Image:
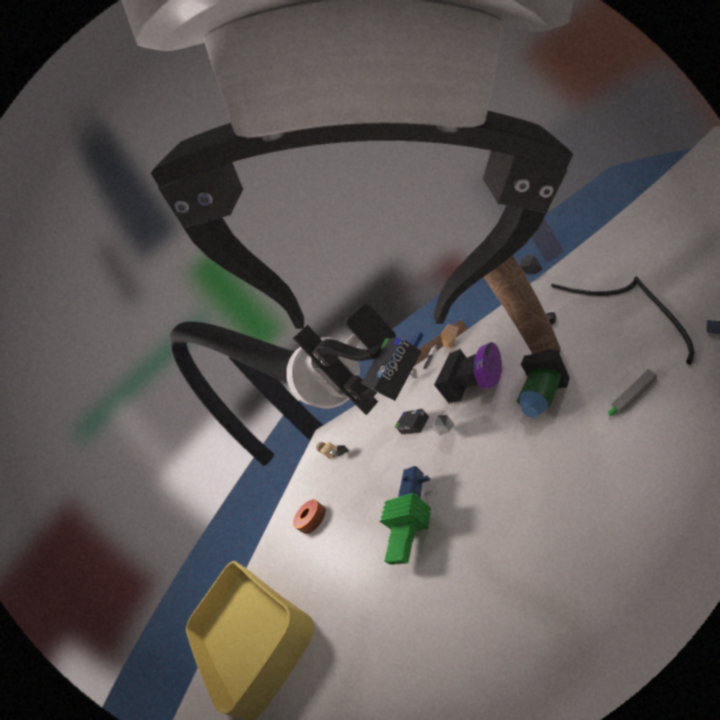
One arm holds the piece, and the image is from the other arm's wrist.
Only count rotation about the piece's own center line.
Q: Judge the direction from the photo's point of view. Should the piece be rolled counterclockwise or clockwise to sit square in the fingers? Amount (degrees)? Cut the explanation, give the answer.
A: Clockwise, 17°
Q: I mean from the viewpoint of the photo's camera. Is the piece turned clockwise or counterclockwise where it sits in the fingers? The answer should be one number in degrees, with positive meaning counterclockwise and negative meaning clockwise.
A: 17
